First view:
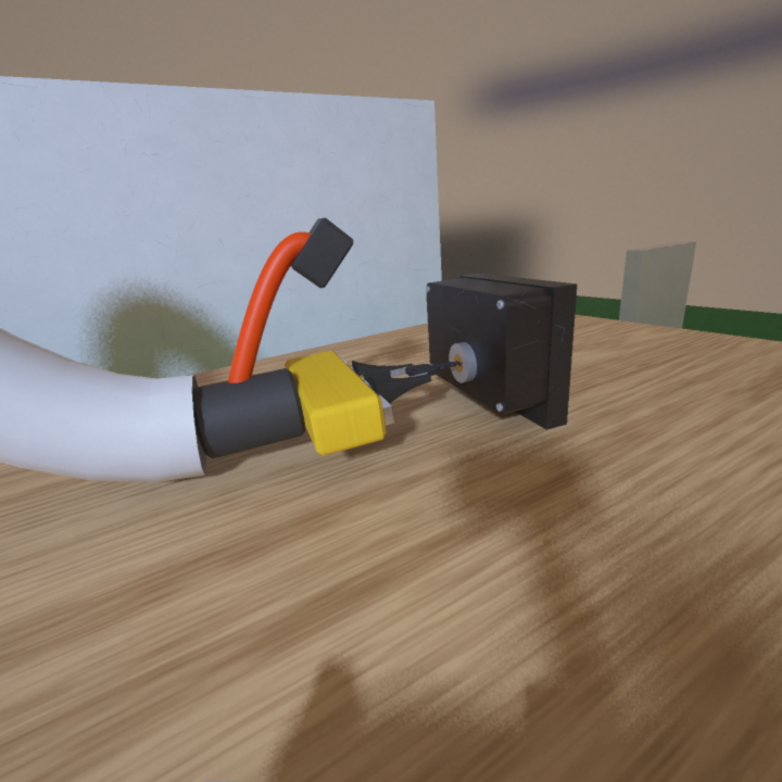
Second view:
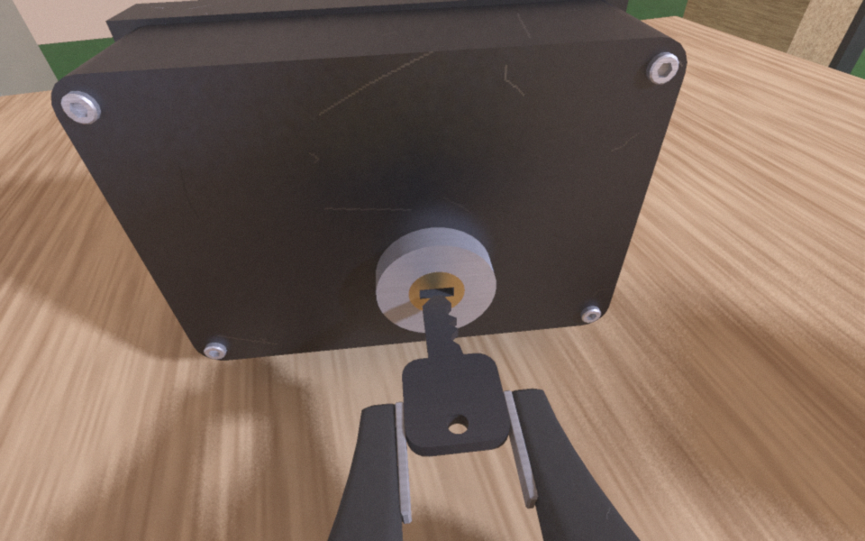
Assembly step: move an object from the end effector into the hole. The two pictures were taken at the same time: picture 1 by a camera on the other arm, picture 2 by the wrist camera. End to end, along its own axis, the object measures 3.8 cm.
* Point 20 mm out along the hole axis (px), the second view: [446, 357]
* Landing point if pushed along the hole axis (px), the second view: [436, 292]
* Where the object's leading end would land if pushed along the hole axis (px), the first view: [458, 363]
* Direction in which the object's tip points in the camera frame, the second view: [-0.10, -0.66, 0.74]
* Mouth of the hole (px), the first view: [458, 363]
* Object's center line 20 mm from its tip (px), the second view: [448, 366]
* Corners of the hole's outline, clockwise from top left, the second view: [419, 289], [454, 286], [453, 295], [419, 299]

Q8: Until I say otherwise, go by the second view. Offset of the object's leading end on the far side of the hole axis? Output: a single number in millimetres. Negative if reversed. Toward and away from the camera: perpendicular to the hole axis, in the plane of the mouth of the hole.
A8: -0.1
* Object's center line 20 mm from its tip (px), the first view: [431, 368]
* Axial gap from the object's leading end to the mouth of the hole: 2.3 mm

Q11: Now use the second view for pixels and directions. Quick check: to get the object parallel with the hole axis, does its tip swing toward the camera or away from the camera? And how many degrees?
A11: 0°
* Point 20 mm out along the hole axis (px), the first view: [434, 368]
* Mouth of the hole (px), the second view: [436, 293]
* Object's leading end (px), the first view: [455, 363]
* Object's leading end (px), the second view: [437, 299]
